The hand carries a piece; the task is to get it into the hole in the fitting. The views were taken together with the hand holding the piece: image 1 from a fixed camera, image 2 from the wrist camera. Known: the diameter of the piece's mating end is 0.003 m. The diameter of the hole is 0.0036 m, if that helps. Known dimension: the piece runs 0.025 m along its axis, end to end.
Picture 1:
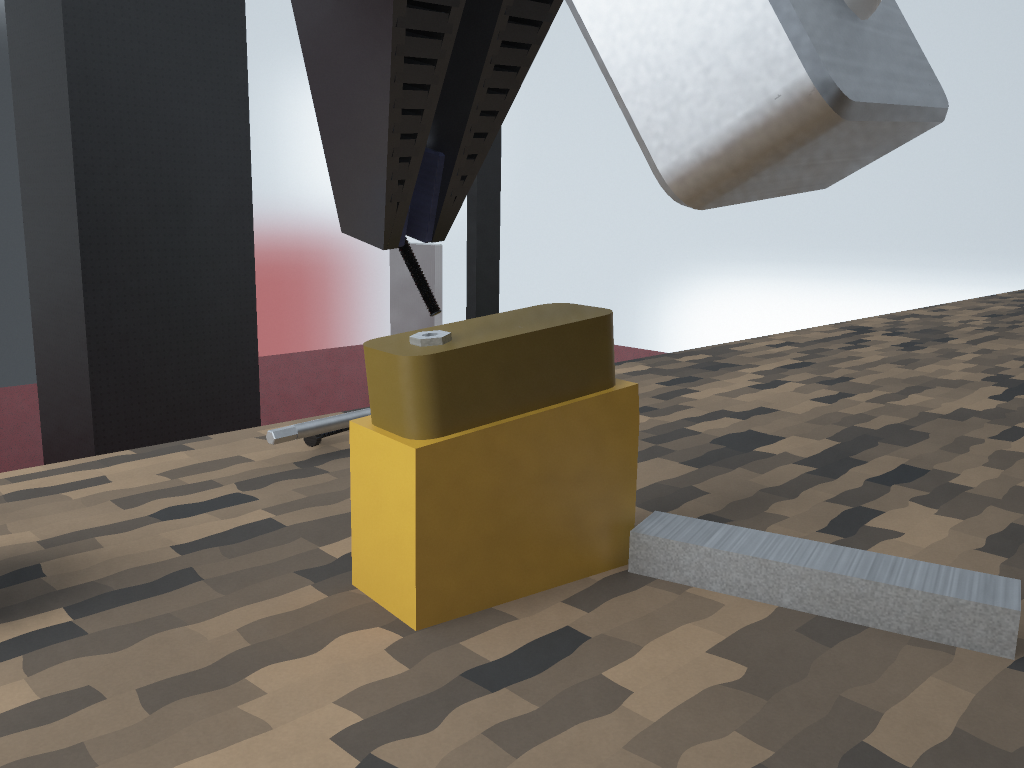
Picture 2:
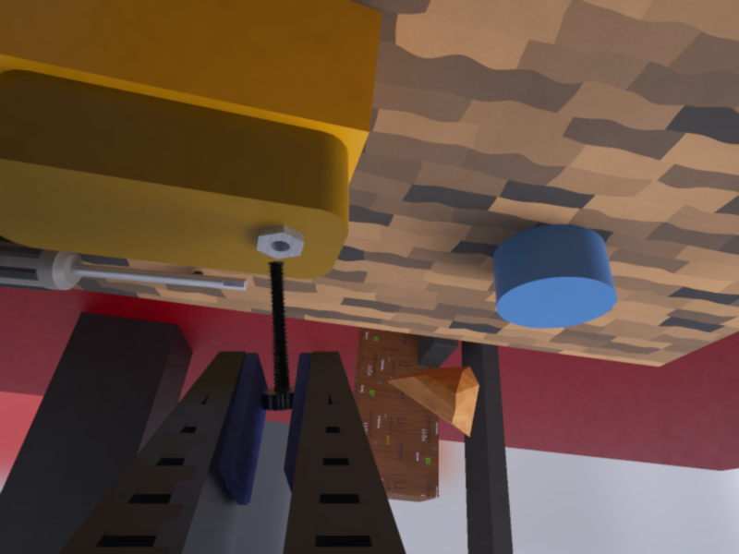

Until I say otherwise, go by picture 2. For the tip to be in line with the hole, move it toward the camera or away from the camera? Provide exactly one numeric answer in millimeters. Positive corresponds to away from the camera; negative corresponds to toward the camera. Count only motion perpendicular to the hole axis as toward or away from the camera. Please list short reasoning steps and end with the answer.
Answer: Picture 2: tip at (276, 262), hole at (280, 246)
Picture 1: tip at (436, 314), hole at (430, 334)
Let g be the gap along the axis, d the offset away from picture 2's camera, and s the offset to the right in picture 2
s ≈ -0.5 mm
In picture 2 it looks 2.8 mm out along the axis: 0.85 g + 0.53 d = 2.8
In picture 1 it looks 1.7 mm across the axis (right is positive): -0.58 d - 0.81 s = 1.7
Solving: g = 4.7 mm, d = -2.2 mm
Answer: 2.2

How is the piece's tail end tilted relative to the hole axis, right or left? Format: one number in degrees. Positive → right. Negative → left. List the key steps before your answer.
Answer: Tip at (276, 262)
20 mm back along its center line: (281, 376)
If it were straight, that would be at (266, 373)
The difference has a component of 16.2 px right
At about 6.19 px/mm, that's 16.2 / 6.19 = 2.6 mm
Its tail end leans asin(2.6 / 20) = 7° that way, so its tip points left
Answer: 7

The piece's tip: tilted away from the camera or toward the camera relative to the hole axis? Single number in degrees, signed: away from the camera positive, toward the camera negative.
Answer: -25
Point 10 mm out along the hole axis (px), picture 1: (426, 290)
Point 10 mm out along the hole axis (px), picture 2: (276, 294)
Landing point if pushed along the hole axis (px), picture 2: (278, 239)
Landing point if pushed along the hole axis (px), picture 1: (438, 335)
